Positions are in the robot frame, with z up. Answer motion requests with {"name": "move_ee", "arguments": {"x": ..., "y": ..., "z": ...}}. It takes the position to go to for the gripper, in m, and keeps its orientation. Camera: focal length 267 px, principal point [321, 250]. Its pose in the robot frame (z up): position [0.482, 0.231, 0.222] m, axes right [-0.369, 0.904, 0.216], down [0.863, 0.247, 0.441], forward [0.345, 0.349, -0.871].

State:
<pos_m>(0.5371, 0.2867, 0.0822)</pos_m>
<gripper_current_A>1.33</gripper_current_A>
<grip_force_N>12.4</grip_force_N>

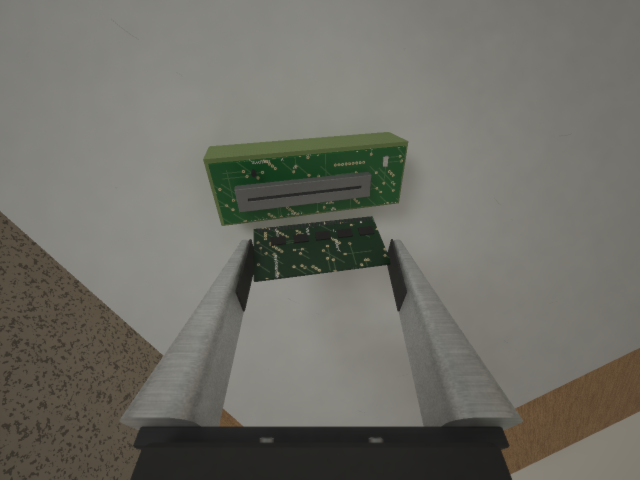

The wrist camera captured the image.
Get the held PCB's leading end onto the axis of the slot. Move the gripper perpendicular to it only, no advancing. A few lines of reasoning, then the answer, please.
Now at (0.5371, 0.2867, 0.0822)
Move by (-0.0112, -0.0063, 0.0018)
x: 0.5371 - 0.0112 = 0.5259
y: 0.2867 - 0.0063 = 0.2804
z: 0.0822 + 0.0018 = 0.0840
Answer: {"name": "move_ee", "arguments": {"x": 0.5259, "y": 0.2804, "z": 0.0840}}
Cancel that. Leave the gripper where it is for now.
{"name": "move_ee", "arguments": {"x": 0.5371, "y": 0.2867, "z": 0.0822}}
